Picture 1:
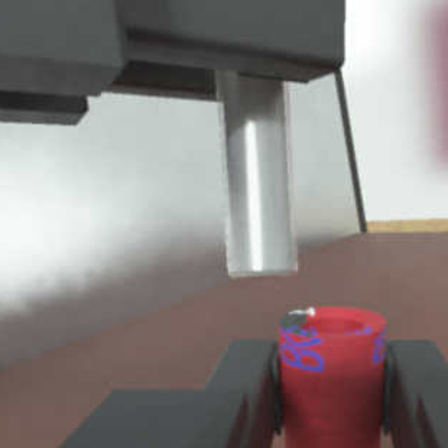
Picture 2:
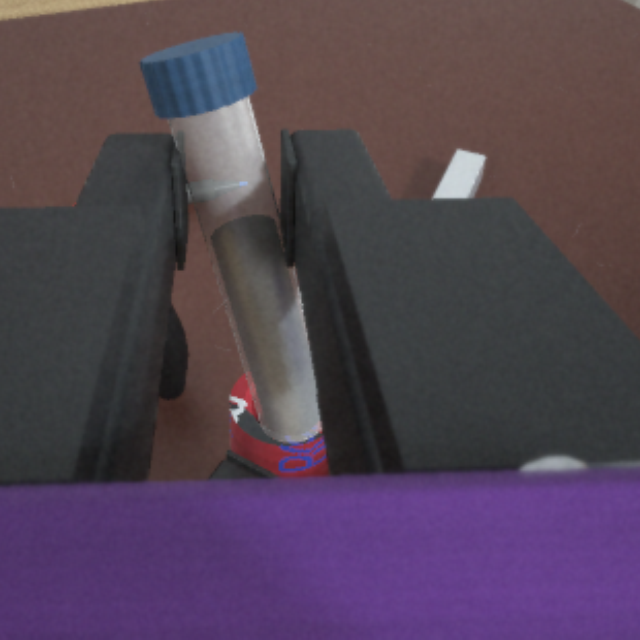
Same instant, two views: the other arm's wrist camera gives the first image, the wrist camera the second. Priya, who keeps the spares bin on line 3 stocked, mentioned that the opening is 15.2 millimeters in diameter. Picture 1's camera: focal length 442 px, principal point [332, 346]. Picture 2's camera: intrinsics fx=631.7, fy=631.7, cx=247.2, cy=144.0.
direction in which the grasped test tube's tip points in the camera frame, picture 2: [0.25, 0.93, 0.28]
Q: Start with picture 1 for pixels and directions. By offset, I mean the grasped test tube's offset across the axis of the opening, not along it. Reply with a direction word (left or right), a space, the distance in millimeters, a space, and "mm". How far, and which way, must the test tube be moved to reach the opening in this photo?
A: right 14.6 mm
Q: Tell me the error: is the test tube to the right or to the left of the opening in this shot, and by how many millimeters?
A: To the left, 14.6 millimeters
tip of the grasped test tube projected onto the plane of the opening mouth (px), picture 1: [267, 334]
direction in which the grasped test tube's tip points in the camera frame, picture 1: [0.04, 0.99, 0.10]
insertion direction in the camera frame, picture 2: [0.01, 0.92, 0.39]
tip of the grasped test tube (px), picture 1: [263, 277]
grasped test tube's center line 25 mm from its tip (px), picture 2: [265, 309]
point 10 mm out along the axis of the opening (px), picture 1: [331, 278]
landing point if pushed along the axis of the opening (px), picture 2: [294, 464]
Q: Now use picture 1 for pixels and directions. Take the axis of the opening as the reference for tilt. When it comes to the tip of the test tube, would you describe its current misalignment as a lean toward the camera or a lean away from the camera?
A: Toward
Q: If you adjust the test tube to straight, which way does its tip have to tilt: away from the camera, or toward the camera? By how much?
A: Away from the camera, 15.1 degrees
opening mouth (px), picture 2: [284, 400]
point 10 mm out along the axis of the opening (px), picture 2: [285, 366]
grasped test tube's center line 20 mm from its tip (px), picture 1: [258, 176]
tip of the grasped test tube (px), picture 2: [296, 418]
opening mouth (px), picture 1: [332, 320]
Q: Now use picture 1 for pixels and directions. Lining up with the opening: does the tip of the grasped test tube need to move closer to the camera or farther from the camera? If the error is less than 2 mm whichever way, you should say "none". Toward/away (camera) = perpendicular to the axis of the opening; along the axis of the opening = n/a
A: farther
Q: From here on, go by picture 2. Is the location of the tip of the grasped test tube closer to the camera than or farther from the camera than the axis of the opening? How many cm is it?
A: 1.68 cm closer
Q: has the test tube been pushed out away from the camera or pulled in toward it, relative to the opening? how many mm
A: pulled in toward the camera, 16.8 mm
